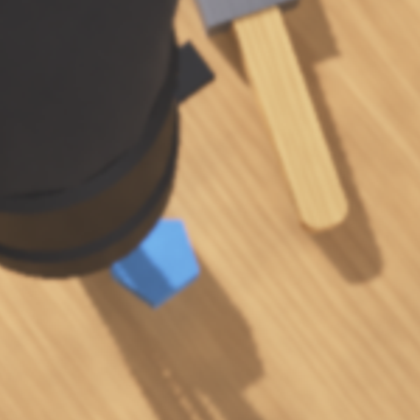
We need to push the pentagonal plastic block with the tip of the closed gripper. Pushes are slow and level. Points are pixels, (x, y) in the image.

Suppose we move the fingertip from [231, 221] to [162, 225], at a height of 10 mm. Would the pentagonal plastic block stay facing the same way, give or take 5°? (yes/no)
no
